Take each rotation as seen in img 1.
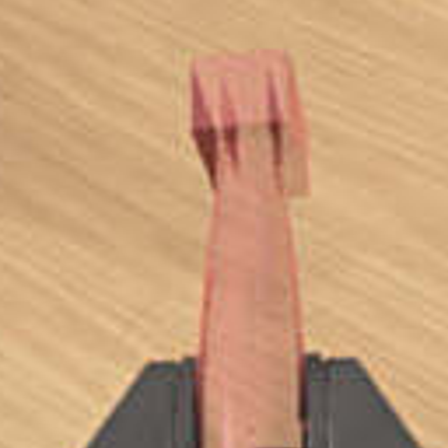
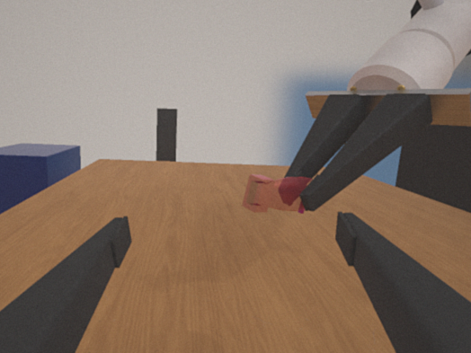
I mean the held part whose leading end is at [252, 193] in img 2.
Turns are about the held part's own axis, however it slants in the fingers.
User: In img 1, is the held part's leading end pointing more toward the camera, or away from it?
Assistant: Away

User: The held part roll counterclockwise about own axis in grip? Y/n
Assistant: Yes

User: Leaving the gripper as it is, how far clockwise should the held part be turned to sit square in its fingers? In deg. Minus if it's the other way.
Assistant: 7
